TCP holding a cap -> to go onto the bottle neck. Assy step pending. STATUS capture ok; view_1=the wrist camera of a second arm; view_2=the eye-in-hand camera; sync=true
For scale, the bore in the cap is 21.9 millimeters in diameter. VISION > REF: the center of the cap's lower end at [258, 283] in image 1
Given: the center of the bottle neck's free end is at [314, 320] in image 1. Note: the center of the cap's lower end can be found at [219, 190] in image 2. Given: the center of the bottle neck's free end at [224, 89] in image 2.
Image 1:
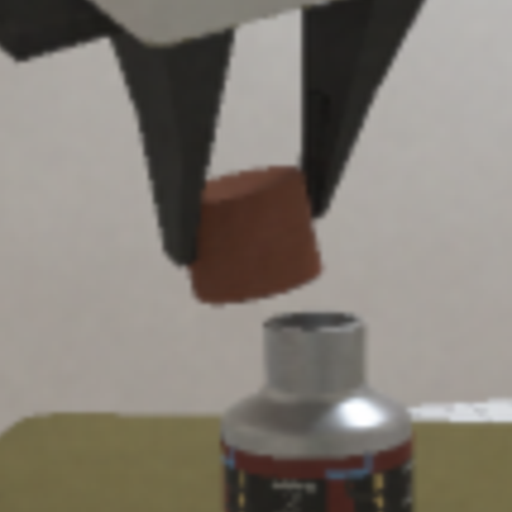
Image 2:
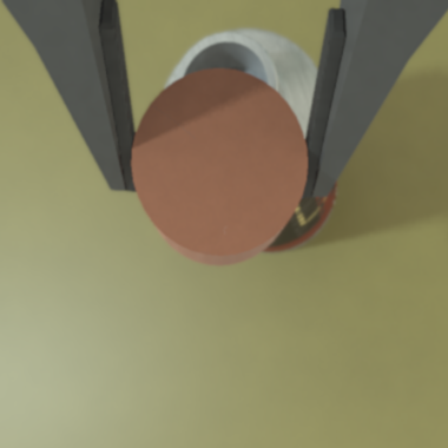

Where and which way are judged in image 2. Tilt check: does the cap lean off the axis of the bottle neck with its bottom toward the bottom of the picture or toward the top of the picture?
up

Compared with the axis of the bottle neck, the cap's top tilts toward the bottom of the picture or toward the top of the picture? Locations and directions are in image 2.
down

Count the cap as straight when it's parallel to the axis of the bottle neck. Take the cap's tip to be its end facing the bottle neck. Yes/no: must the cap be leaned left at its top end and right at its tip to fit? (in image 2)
yes

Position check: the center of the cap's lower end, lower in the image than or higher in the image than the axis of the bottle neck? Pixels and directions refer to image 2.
lower

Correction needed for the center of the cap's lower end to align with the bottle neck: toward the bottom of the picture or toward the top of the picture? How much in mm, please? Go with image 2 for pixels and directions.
up, 18.9 mm
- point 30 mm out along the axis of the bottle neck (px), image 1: [311, 168]
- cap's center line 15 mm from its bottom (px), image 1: [243, 213]
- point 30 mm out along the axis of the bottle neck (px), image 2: [185, 11]
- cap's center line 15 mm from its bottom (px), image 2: [219, 172]
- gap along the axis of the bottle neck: 4.9 mm
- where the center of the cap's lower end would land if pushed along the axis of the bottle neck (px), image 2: [224, 195]
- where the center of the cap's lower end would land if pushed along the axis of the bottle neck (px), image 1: [259, 307]
